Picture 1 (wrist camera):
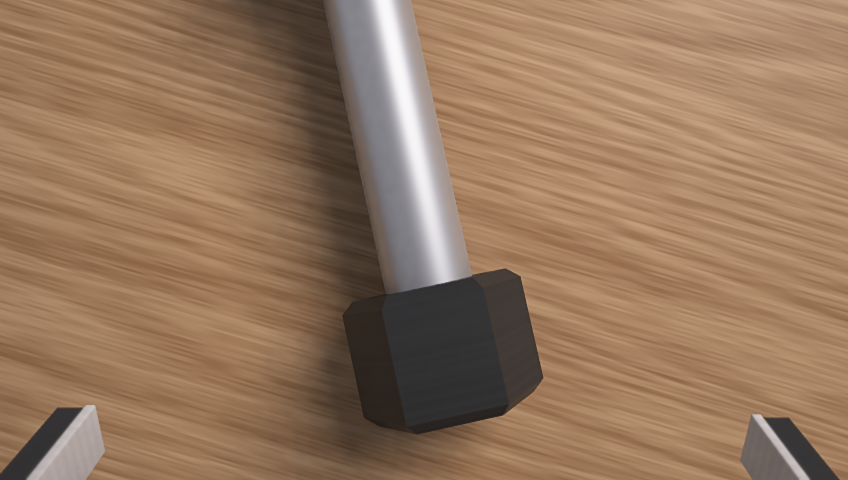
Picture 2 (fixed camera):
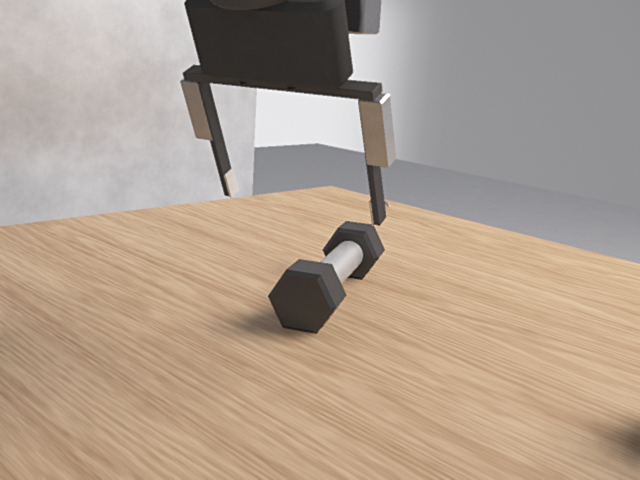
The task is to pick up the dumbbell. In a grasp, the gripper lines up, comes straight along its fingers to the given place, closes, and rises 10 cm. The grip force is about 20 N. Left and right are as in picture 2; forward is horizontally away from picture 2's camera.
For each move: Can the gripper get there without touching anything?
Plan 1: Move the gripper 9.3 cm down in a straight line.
No
